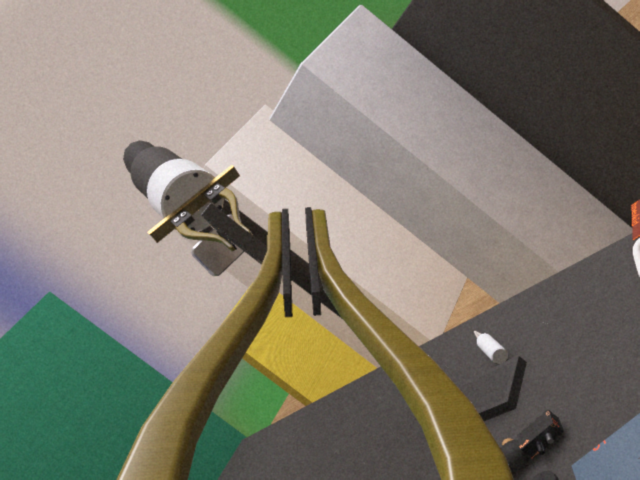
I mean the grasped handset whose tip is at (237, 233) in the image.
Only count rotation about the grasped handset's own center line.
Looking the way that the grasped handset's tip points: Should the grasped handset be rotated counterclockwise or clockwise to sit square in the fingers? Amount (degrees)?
counterclockwise, 11°
